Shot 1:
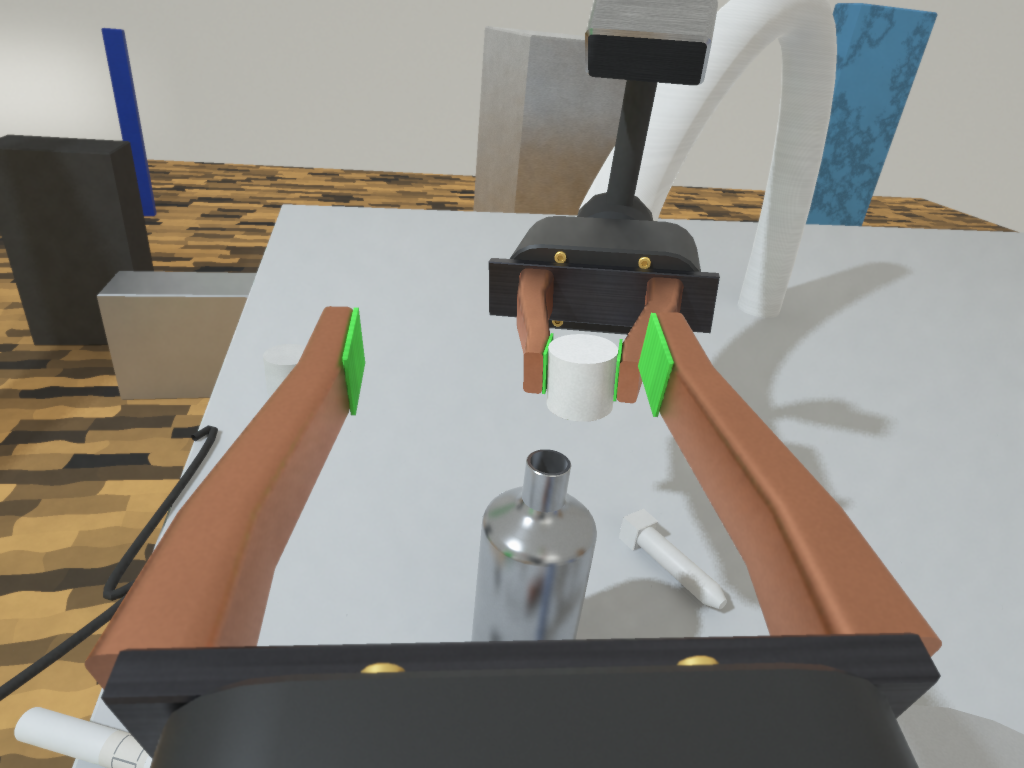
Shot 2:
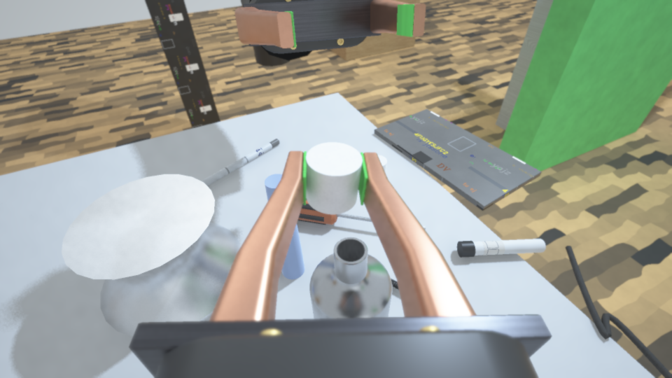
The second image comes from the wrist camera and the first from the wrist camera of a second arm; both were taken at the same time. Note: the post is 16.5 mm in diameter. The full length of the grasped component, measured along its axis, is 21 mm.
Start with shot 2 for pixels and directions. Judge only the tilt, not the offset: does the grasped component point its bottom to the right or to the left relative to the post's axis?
Left
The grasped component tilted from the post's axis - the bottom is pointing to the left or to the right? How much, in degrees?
Left, 5.0°
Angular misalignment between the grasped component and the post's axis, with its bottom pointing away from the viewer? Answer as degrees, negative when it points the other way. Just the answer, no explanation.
-0.2
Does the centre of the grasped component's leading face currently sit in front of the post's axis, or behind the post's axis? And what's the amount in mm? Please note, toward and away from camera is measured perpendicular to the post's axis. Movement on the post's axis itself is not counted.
Behind, 6 mm
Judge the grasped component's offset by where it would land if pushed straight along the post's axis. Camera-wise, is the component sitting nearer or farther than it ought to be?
farther
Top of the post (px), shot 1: (548, 462)
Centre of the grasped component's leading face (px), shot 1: (579, 404)
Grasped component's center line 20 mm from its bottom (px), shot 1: (583, 350)
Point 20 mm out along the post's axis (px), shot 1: (555, 415)
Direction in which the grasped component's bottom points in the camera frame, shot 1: [-0.01, 0.88, 0.48]
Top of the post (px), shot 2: (350, 250)
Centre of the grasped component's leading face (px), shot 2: (331, 196)
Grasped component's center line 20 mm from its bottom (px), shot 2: (334, 159)
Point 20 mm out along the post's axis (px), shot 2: (350, 221)
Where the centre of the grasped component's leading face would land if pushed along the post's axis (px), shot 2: (334, 240)
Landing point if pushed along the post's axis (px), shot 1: (567, 476)
